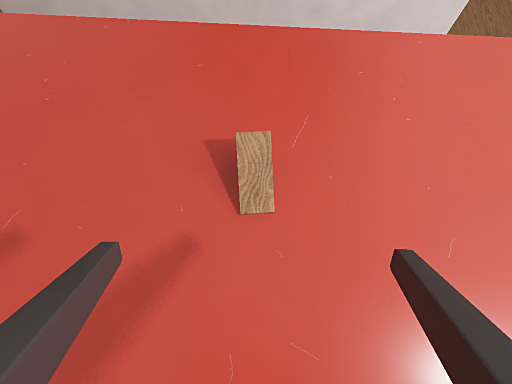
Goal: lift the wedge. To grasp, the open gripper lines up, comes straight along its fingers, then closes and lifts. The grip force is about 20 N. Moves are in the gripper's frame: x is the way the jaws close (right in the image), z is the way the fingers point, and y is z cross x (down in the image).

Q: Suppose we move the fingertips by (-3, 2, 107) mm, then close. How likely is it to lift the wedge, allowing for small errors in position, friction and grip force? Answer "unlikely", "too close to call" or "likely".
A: unlikely
